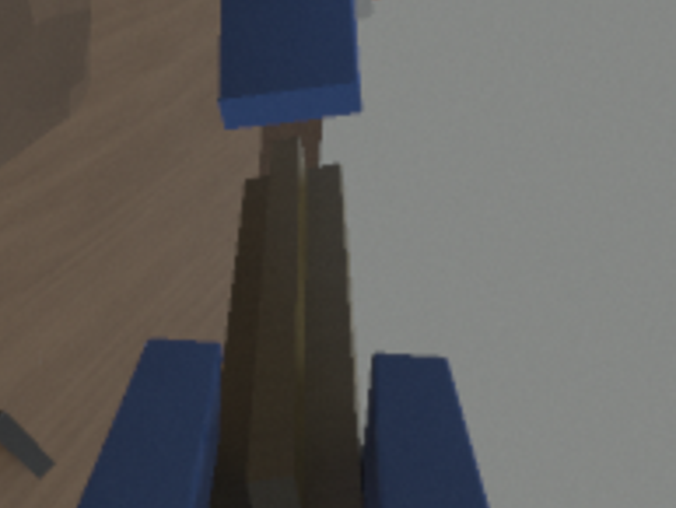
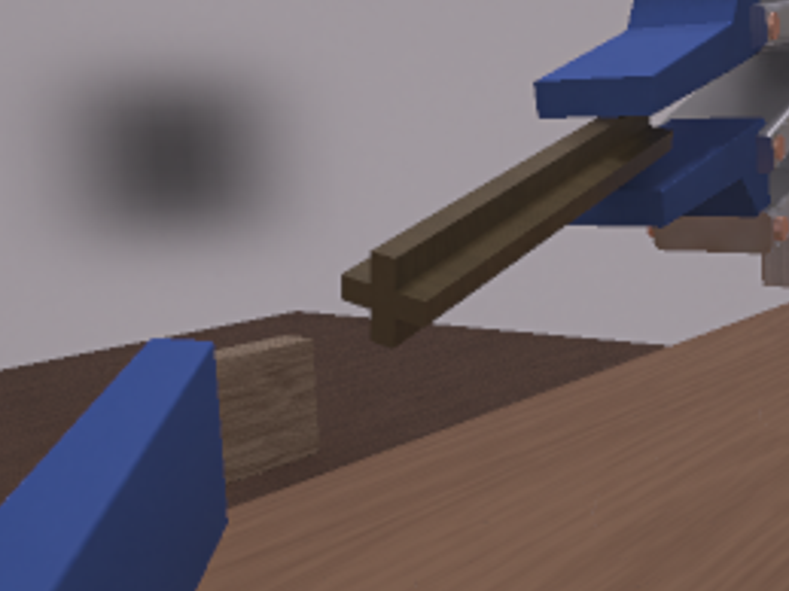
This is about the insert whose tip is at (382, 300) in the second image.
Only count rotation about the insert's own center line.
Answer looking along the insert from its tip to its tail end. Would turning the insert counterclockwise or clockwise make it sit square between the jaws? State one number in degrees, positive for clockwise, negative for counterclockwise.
-14
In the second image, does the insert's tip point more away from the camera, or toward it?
toward
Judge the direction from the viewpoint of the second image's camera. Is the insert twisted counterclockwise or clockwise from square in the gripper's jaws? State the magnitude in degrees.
clockwise, 14 deg
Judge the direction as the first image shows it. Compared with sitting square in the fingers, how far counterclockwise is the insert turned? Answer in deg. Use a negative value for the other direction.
14
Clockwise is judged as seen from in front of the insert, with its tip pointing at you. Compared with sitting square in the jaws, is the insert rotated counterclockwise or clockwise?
clockwise
